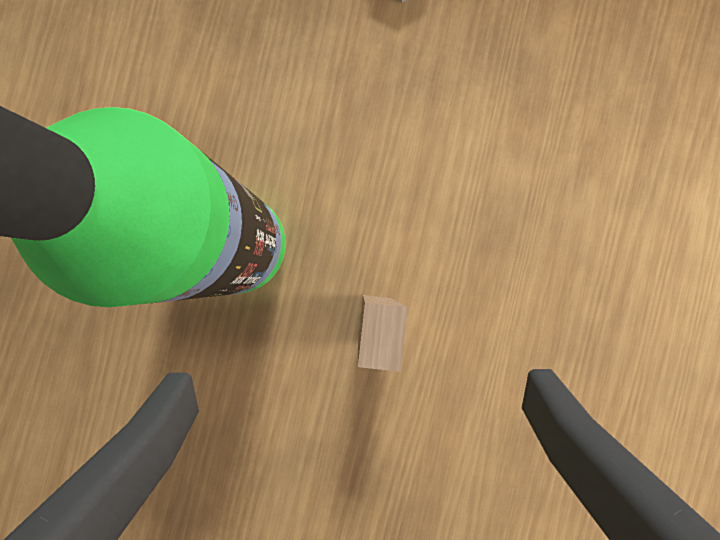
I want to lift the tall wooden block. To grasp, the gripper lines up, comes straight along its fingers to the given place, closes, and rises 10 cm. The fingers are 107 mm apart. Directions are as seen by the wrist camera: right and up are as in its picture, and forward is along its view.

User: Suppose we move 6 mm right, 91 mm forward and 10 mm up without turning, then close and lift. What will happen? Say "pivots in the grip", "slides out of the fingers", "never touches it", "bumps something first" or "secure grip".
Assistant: secure grip

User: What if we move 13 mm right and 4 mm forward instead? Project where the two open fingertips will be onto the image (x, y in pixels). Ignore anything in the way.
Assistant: [240, 390] and [559, 387]

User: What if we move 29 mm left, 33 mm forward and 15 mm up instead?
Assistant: [158, 333] and [421, 330]

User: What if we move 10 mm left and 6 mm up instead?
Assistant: [164, 376] and [493, 372]

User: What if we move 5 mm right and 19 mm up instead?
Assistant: [212, 336] and [541, 333]

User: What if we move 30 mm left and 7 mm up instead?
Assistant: [101, 372] and [431, 369]

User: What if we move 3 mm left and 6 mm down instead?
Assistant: [186, 413] and [515, 410]

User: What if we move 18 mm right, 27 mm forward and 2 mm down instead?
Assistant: [268, 379] and [541, 376]

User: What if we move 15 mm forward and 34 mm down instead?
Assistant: [212, 474] and [508, 471]
